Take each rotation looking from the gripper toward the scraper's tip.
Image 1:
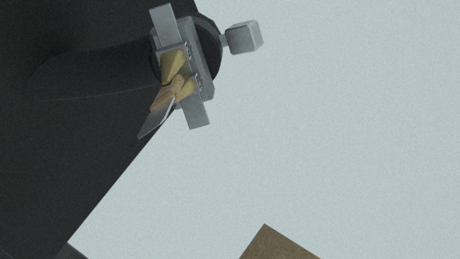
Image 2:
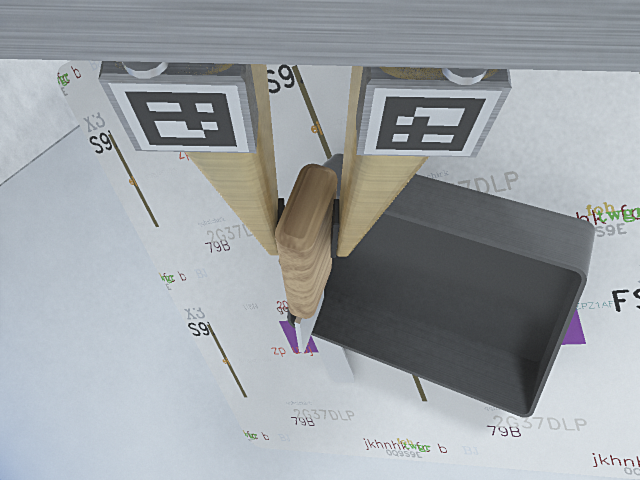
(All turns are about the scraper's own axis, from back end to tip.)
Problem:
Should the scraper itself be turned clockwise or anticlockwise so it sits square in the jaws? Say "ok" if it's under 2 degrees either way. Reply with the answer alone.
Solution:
Anticlockwise
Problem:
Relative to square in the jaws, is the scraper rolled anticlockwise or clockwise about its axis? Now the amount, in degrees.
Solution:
18.9 degrees clockwise
